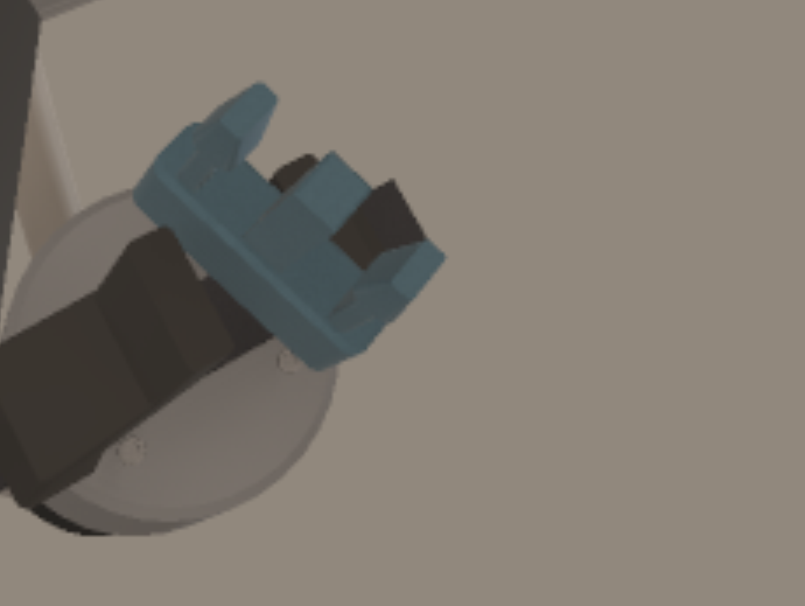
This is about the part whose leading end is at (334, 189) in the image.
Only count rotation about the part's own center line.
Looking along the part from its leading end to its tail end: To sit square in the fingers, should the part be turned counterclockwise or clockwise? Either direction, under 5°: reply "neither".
clockwise
